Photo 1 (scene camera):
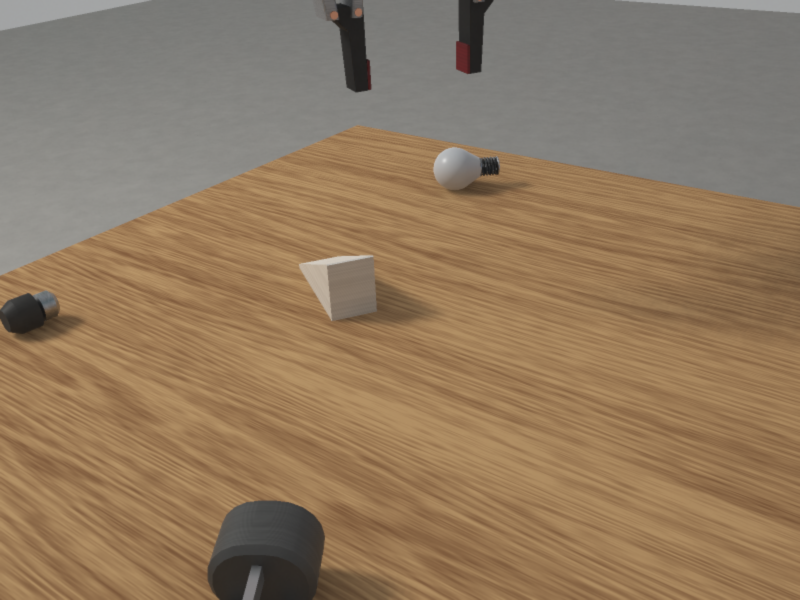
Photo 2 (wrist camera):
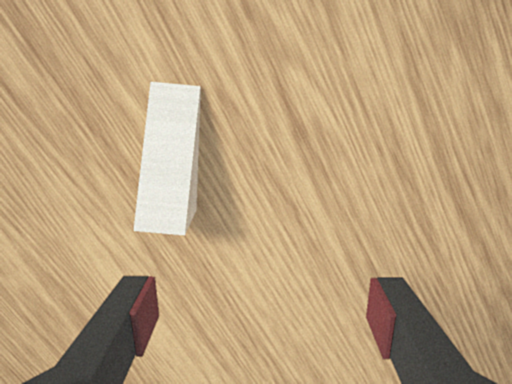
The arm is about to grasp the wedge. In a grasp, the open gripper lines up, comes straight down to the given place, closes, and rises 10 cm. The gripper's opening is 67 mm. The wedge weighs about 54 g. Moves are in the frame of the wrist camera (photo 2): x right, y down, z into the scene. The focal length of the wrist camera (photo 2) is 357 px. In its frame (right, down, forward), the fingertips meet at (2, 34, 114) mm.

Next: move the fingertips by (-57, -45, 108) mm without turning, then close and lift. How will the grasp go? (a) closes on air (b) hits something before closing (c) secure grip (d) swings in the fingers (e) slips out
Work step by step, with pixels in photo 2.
Open fingertips: (113, 173) and (221, 173)
Their height above the table: 26 mm
Way in: clear.
The fingers overlap it by 4 mm from their tips.
Width at the pads: 31 mm
Once gripped, the pads press on it about 10° from head-on.
Weight: about 54 g
Center of mass: (170, 172), 1 mm horizontally from the middle of where it's gripped
The pads can hold that.
Answer: c
